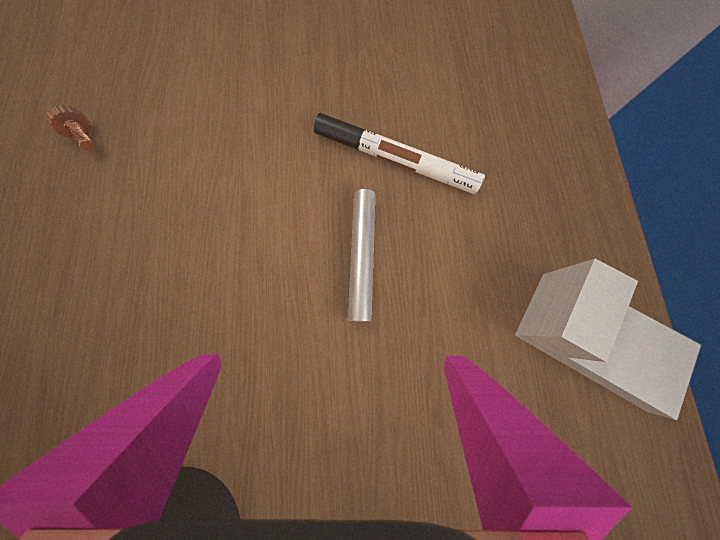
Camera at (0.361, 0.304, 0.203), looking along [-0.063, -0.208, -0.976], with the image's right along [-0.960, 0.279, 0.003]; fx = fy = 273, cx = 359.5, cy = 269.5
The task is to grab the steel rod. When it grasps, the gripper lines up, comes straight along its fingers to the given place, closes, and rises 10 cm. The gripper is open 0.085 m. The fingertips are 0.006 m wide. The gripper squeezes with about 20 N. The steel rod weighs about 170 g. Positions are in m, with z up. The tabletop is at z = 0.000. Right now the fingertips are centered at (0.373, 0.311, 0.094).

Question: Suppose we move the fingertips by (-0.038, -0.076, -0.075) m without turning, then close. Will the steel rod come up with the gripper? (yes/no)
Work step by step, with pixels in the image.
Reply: Open fingertips: (306, 225) and (426, 226)
Their height above the table: 0.020 m
Way in: clear.
Between the pads: nothing. They close 0.002 m short of it.
Answer: no
